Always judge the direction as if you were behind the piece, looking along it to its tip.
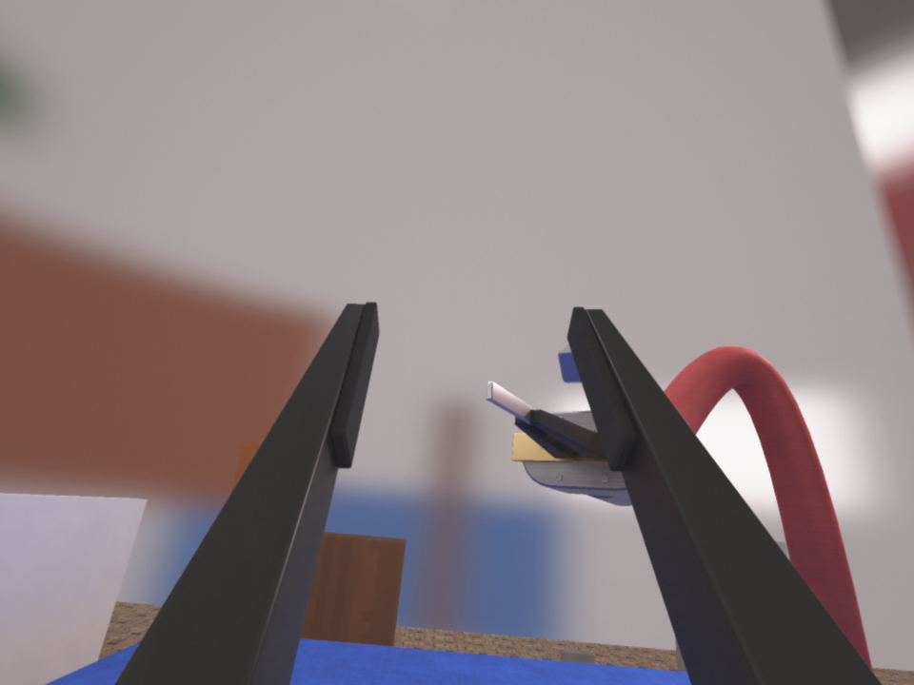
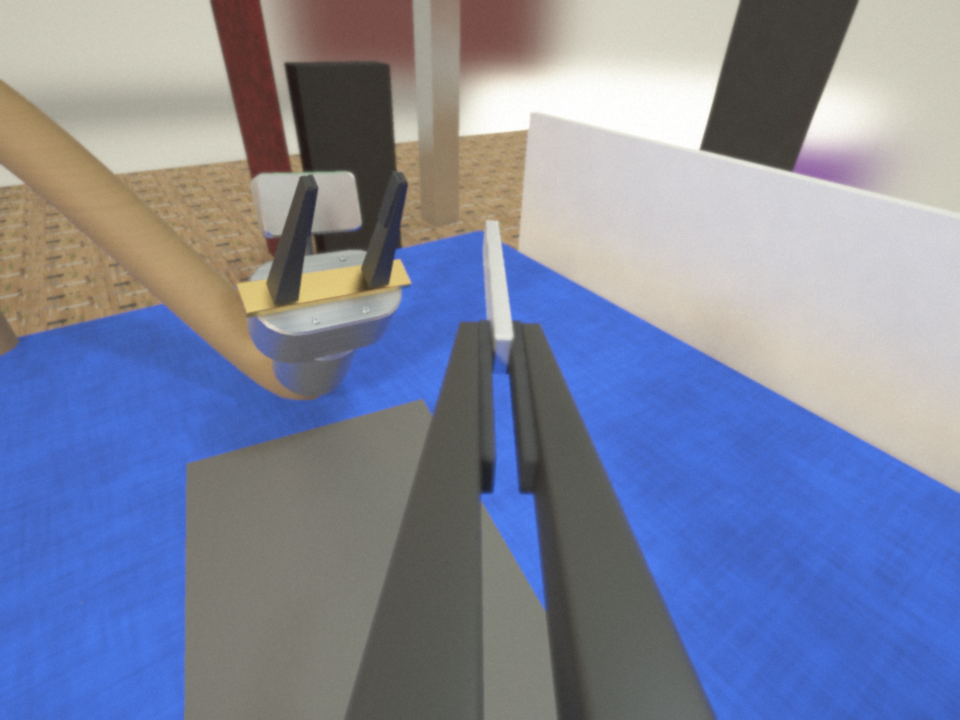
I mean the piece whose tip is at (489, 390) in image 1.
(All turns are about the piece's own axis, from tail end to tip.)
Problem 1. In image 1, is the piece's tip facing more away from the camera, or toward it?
Toward
